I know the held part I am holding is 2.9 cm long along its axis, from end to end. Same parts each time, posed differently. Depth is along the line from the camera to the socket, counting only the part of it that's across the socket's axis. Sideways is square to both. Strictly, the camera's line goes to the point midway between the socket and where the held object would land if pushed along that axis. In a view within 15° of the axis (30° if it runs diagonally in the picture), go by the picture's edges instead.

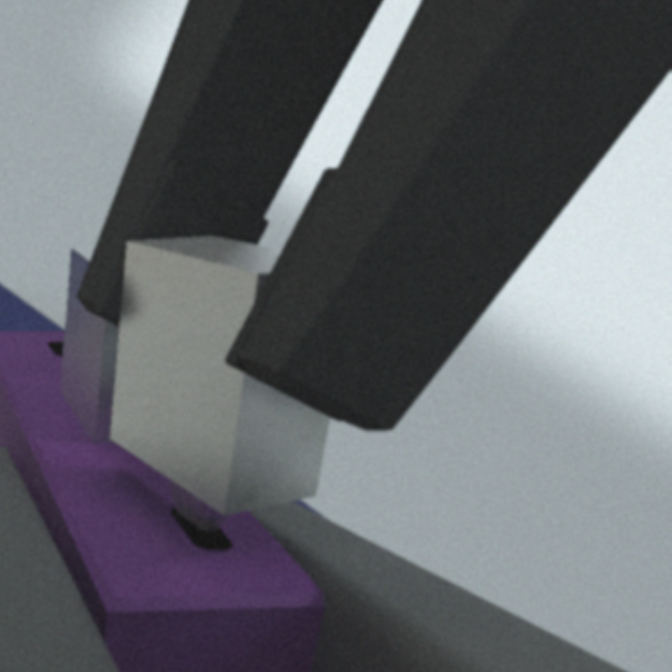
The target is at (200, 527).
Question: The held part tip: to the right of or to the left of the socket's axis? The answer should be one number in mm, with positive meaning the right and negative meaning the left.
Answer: -0.4
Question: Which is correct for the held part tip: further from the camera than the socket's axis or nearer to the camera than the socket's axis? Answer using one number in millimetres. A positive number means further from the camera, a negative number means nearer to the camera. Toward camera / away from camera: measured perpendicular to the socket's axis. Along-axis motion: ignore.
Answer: 1.4
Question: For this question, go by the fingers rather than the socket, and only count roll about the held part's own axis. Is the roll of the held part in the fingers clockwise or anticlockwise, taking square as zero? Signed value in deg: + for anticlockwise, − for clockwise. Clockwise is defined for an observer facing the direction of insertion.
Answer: 0.0
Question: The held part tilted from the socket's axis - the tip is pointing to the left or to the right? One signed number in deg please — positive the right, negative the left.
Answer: 0.9
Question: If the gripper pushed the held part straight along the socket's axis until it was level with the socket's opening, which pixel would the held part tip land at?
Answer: (197, 520)
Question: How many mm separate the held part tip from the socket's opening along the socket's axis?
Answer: 0.2 mm

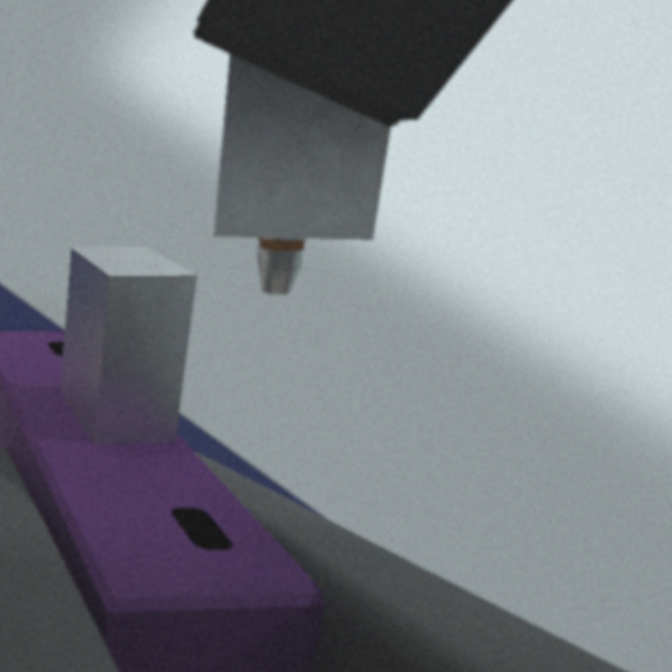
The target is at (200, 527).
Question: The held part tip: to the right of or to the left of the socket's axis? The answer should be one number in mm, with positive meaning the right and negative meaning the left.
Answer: 3.2
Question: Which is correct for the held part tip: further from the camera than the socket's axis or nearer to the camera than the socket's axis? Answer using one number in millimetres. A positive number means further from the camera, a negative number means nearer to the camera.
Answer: -2.4
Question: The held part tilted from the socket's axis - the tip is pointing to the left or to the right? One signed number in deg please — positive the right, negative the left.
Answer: 2.5
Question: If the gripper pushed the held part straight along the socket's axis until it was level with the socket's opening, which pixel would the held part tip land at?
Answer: (231, 546)
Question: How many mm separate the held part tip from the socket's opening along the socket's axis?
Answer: 27.5 mm

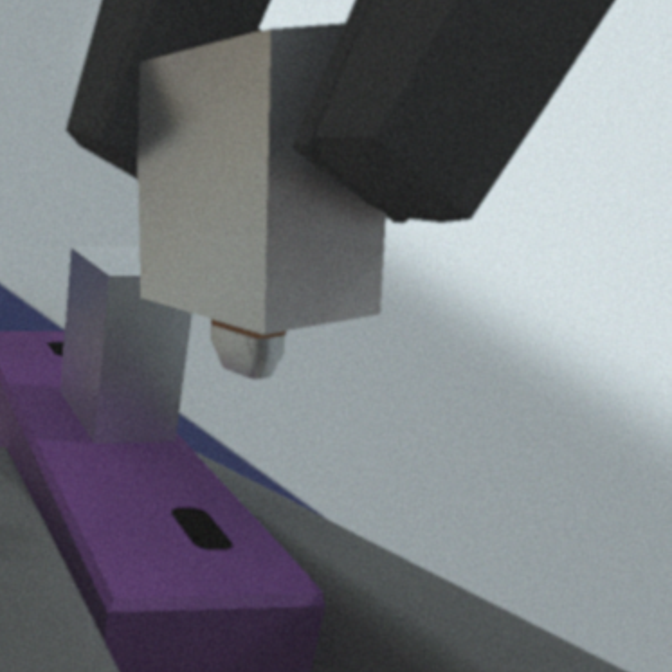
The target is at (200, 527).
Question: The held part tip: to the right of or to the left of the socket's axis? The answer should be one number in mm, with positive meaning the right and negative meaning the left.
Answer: 2.0
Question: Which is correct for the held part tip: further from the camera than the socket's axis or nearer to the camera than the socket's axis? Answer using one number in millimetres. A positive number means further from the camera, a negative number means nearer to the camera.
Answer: -2.6
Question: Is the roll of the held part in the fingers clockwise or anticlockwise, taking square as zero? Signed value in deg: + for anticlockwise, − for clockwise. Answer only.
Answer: -13.5
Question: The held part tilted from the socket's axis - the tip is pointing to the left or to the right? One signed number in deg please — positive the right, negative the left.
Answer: 7.2
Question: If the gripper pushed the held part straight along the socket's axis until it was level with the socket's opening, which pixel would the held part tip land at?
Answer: (218, 544)
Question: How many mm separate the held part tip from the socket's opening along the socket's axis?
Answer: 19.1 mm

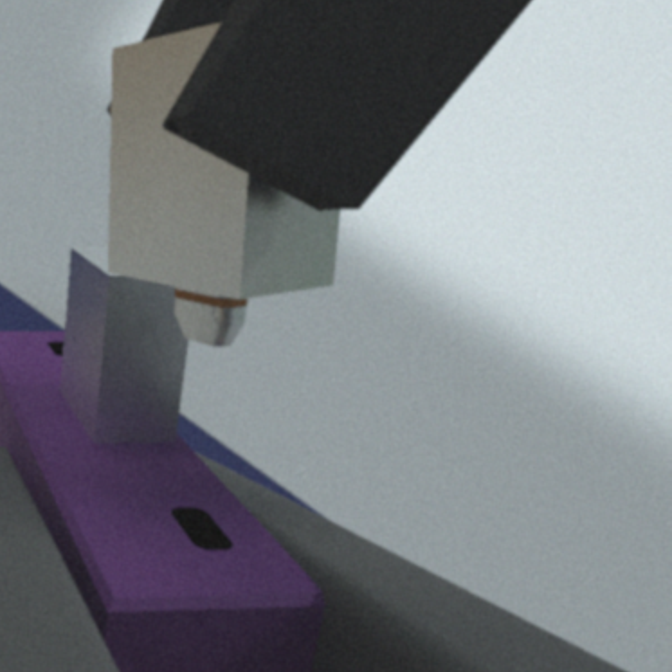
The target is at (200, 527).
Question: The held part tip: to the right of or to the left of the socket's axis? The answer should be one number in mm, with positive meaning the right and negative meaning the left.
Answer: -1.9
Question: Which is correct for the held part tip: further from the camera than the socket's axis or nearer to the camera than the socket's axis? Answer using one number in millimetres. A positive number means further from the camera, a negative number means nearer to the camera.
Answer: 2.1
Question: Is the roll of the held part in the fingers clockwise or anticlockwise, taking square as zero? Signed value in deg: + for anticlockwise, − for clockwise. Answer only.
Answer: 25.7
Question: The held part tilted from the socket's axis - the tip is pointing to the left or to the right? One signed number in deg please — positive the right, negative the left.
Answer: 4.4
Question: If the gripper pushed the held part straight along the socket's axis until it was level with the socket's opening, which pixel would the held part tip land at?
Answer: (183, 514)
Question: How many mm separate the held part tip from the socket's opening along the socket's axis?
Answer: 20.3 mm

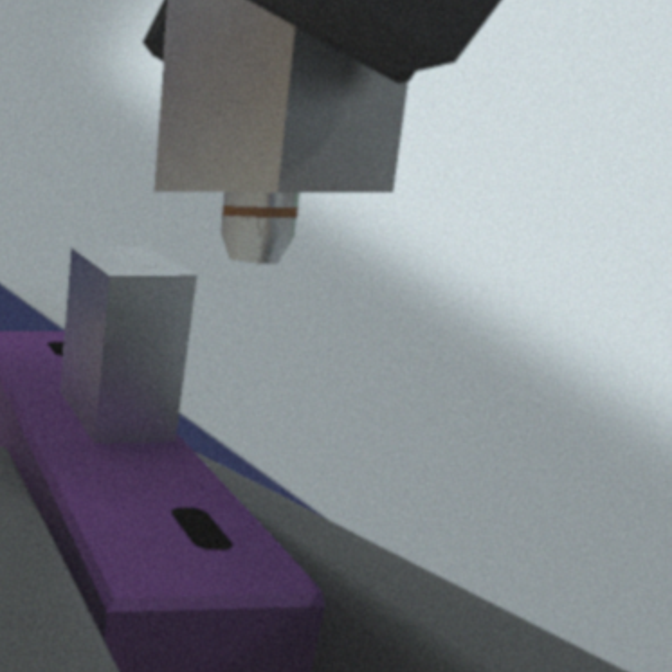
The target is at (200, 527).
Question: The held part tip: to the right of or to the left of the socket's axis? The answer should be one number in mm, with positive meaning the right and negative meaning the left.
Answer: 1.1
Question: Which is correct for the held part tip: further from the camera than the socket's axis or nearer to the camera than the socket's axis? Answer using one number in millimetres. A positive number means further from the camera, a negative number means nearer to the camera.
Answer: 0.7
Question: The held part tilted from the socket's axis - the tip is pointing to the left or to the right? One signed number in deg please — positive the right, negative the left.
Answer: 2.8
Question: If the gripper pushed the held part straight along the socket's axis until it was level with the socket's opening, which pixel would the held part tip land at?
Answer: (212, 527)
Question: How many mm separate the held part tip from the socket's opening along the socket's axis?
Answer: 29.1 mm

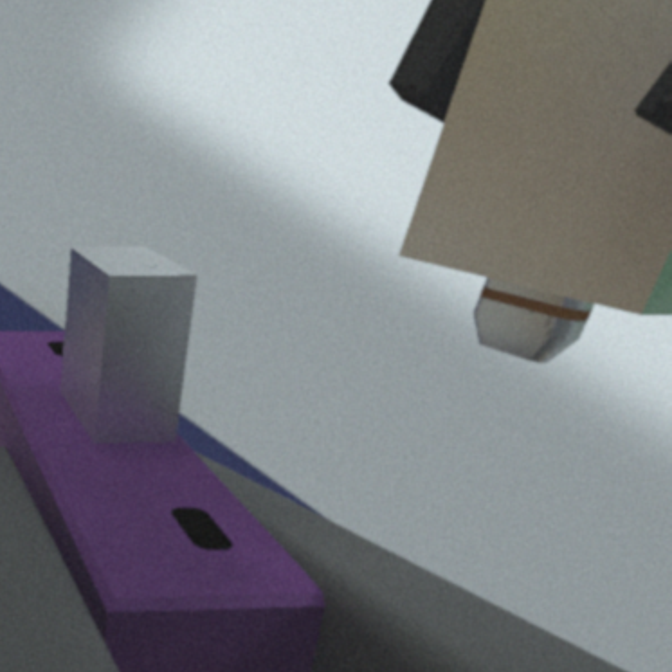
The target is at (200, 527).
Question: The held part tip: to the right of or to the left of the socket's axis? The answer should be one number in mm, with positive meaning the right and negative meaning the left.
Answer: 22.5
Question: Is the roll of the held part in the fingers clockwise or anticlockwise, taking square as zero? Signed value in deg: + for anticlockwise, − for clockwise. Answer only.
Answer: 19.9
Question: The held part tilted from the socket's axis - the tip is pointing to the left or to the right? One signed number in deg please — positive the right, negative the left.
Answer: -5.9
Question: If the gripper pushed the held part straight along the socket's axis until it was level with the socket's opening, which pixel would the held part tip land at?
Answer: (453, 565)
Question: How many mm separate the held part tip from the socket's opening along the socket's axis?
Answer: 22.3 mm

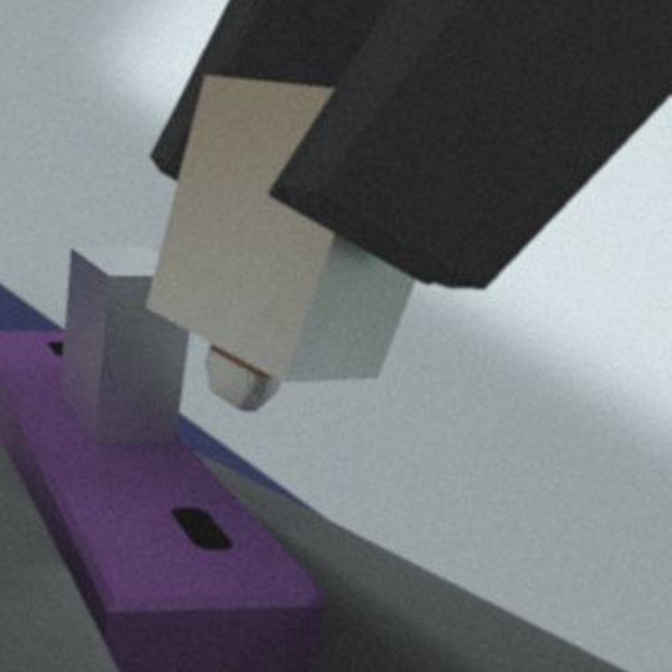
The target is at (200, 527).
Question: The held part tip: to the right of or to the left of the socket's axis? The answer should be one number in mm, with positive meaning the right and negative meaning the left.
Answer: 1.2
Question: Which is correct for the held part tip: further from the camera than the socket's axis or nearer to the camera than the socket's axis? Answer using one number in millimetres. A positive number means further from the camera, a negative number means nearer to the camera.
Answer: -0.9
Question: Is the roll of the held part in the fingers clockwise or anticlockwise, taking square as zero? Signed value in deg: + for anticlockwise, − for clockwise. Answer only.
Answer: 17.7
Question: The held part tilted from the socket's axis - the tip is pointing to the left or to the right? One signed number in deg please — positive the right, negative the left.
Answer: -7.4
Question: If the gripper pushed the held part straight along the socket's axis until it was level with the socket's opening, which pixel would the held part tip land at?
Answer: (212, 534)
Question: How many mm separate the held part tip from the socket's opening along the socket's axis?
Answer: 15.4 mm
